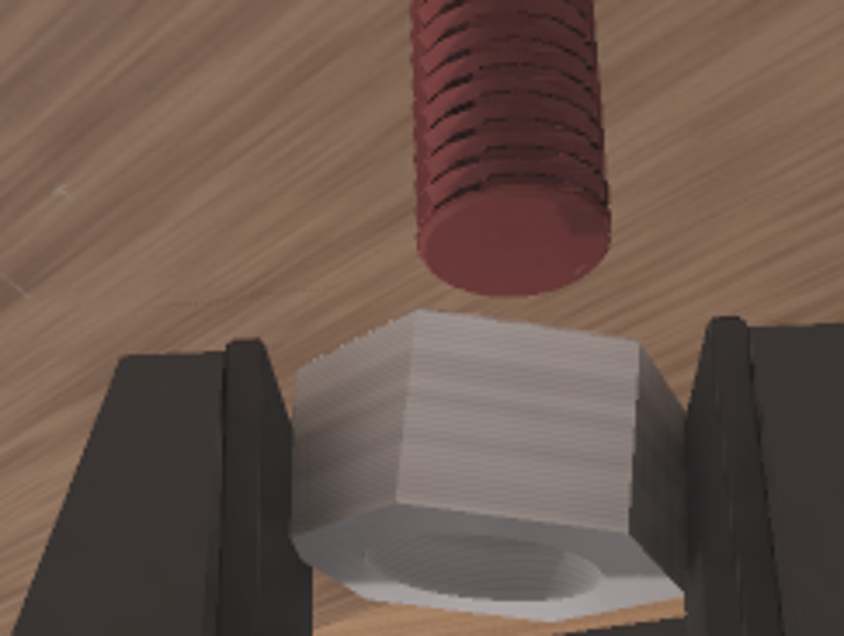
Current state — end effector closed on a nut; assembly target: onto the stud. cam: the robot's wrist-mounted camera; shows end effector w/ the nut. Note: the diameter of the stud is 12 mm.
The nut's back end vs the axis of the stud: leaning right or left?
left
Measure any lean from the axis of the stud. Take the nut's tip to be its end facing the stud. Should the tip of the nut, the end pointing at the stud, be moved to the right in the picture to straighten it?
No
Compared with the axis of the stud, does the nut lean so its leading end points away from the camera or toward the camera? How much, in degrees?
toward, 4°
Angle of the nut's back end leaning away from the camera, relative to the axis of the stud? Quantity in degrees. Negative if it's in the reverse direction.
4
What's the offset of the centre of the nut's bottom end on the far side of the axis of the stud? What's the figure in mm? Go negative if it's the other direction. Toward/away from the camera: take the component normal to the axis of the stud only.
-3.1
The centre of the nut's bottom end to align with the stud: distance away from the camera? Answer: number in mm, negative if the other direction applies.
3.1
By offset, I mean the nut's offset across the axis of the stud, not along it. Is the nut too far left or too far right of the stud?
left
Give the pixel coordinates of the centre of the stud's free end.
[515, 250]
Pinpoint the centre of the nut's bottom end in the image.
[499, 392]
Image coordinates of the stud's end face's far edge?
[517, 299]
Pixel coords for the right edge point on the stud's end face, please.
[610, 245]
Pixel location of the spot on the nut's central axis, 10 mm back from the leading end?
[483, 566]
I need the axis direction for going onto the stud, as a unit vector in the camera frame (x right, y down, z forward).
[-0.04, -0.93, 0.37]
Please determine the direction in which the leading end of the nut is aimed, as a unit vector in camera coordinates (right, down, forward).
[0.09, -0.95, 0.29]
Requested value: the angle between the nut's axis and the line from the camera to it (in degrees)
67°
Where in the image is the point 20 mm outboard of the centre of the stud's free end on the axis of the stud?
[532, 563]
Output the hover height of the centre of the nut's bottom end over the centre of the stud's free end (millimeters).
11.0 mm
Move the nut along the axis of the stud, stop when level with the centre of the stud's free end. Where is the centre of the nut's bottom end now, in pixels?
[491, 222]
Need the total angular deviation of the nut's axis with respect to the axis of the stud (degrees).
9°
